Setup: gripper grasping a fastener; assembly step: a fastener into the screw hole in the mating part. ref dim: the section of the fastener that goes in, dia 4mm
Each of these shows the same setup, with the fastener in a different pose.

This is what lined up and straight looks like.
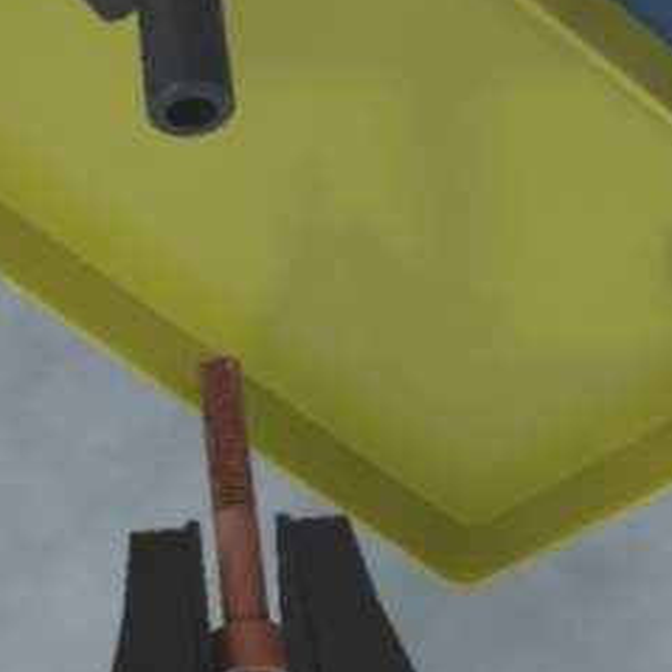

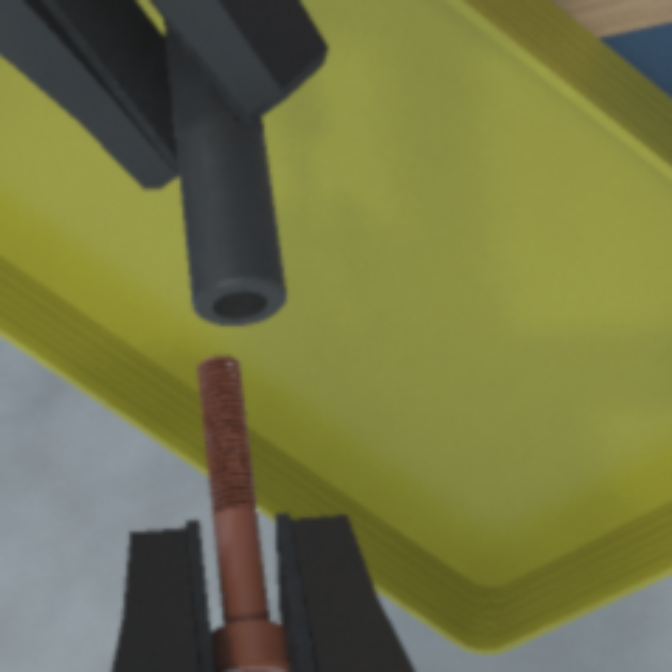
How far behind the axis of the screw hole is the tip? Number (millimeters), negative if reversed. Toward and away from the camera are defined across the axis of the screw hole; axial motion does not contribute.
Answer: -2.7

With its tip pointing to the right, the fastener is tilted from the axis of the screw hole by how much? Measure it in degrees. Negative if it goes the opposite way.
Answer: 0

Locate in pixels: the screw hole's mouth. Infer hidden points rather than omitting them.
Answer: (240, 305)

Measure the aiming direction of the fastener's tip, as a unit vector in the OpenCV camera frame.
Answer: [-0.05, -0.87, 0.49]

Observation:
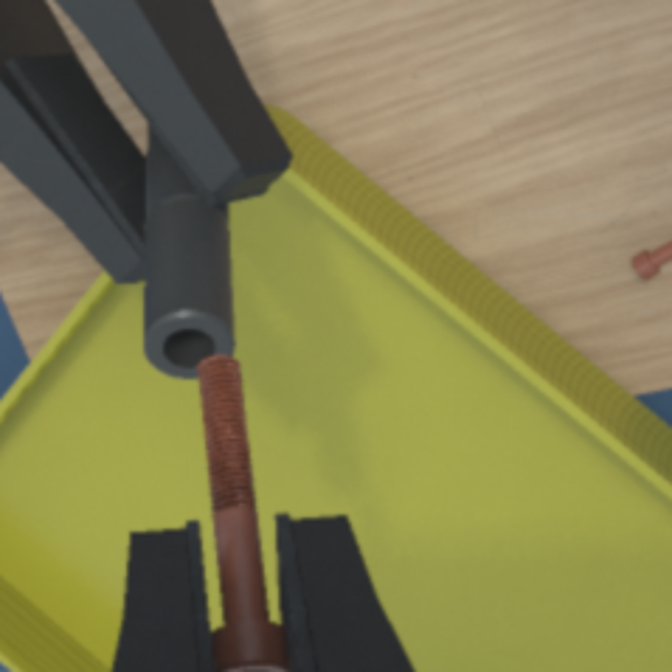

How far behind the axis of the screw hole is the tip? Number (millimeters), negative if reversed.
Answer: -5.2

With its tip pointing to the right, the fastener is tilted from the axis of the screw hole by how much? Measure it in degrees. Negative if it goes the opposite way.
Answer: -4

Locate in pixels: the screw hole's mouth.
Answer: (189, 348)

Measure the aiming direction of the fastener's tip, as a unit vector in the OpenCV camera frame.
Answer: [-0.05, -0.87, 0.49]

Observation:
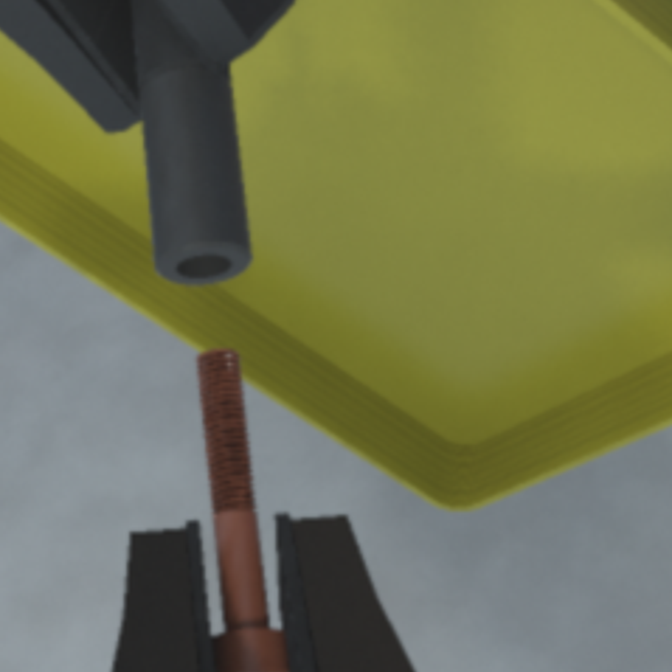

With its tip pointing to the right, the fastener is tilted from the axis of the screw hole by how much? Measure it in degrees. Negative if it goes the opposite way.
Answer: 0

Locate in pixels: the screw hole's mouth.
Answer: (203, 266)

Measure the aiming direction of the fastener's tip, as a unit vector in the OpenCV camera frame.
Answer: [-0.06, -0.92, 0.38]

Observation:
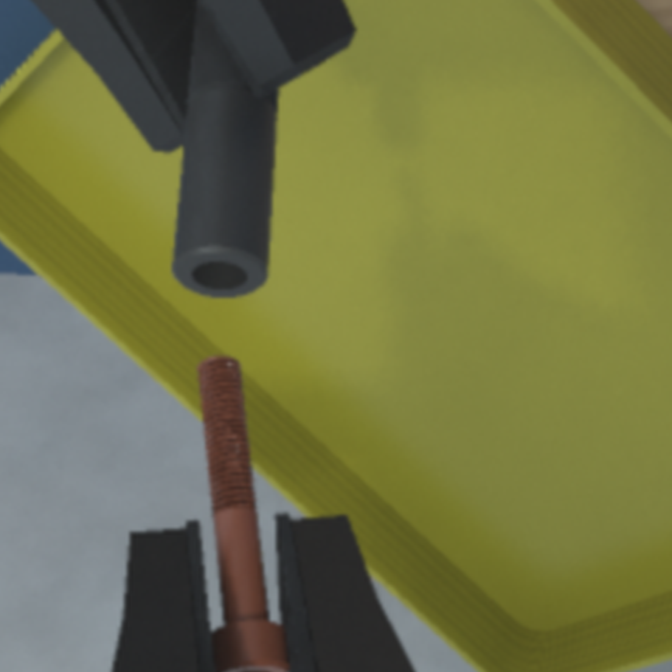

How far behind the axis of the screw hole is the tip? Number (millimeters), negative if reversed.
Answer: 1.0

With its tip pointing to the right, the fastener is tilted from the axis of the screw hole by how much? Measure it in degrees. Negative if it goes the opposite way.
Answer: -9

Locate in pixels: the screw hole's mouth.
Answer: (219, 276)

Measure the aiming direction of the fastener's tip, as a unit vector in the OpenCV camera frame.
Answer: [-0.05, -0.87, 0.49]

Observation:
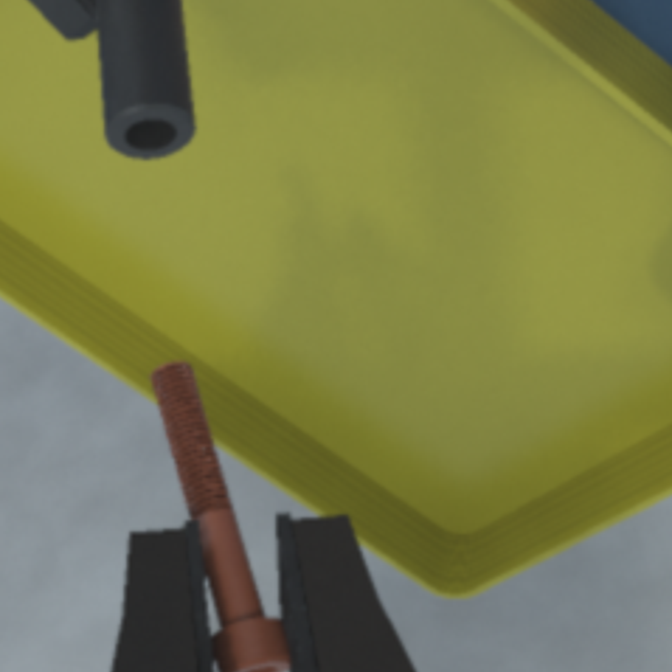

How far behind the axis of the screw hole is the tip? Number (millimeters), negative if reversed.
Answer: 1.8

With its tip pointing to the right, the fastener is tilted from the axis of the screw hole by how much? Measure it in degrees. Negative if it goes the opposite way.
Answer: -10

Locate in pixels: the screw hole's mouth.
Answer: (150, 135)

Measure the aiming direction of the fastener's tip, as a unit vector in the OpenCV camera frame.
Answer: [-0.21, -0.84, 0.49]

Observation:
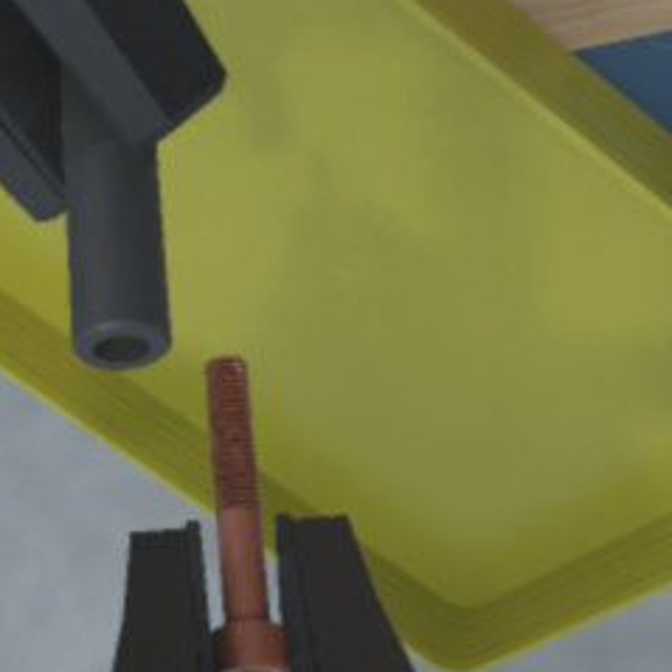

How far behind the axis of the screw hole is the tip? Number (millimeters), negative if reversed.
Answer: 4.1

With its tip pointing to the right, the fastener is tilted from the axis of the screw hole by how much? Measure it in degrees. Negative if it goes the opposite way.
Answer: 1

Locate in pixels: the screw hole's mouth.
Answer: (122, 349)

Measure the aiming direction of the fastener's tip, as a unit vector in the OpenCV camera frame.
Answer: [-0.02, -0.87, 0.49]

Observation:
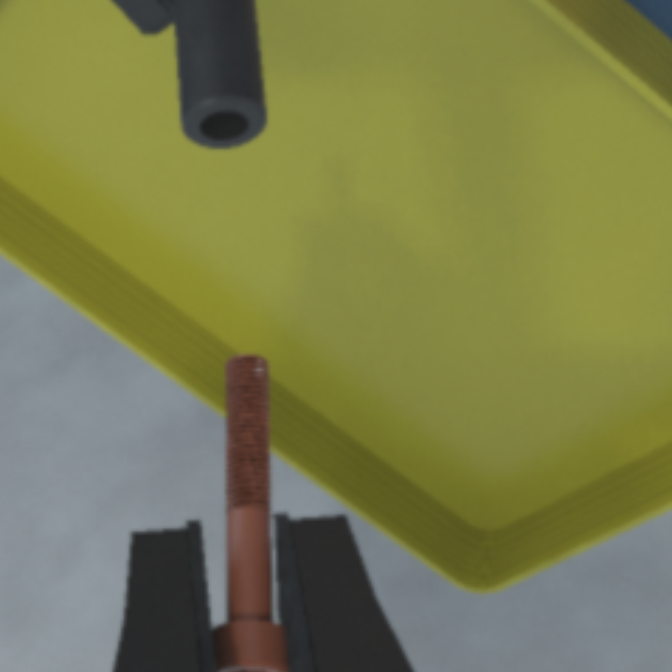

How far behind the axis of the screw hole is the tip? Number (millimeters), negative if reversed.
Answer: -5.6

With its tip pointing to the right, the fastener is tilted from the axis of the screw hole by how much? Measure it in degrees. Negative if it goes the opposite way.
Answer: 4

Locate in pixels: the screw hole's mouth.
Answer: (224, 125)

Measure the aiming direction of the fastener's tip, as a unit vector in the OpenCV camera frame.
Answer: [0.05, -0.88, 0.48]
